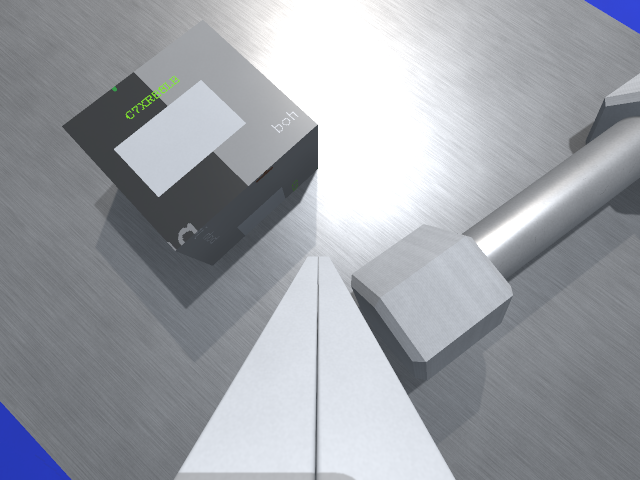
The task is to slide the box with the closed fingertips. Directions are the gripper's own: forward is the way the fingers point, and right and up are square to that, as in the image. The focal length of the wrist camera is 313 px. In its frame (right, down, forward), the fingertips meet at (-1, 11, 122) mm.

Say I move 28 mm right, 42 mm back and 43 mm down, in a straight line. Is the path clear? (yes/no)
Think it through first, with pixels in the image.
Path of the gripper's tip: (318, 269) to (396, 440)
Height above the table: 25 mm to 25 mm
Nothing is in the way.
Answer: yes

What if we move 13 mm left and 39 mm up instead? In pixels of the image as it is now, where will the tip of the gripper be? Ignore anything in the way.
(279, 172)

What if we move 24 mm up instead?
(317, 213)
